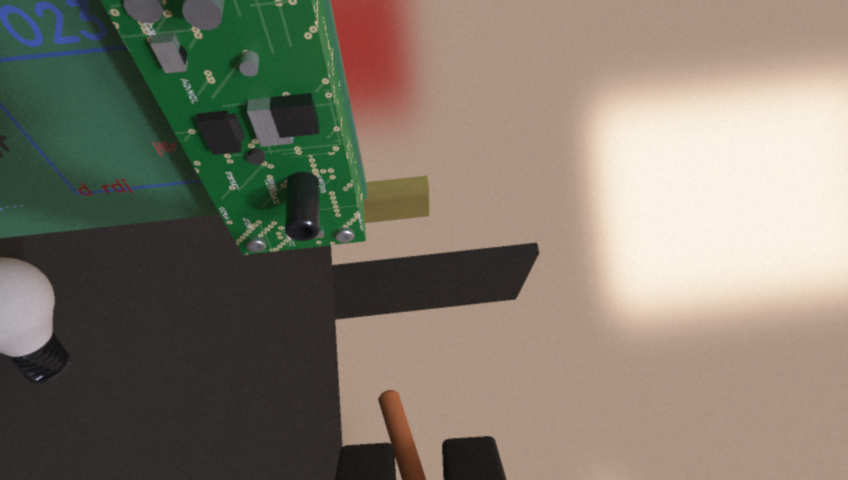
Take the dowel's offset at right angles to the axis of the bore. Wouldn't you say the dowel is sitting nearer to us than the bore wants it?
Yes
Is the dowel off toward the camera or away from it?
toward
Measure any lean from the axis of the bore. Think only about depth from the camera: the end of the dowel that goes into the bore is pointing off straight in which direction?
Away from the camera
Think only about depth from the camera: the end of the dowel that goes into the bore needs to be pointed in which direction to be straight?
Toward the camera
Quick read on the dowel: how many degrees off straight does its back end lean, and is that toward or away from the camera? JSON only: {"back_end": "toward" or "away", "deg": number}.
{"back_end": "toward", "deg": 3.8}
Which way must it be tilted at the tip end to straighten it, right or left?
right
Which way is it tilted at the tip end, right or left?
left
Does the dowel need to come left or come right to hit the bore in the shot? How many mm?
Left, 17.1 mm
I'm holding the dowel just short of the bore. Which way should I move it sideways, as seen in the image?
Left.
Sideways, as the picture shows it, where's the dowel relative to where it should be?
Too far right
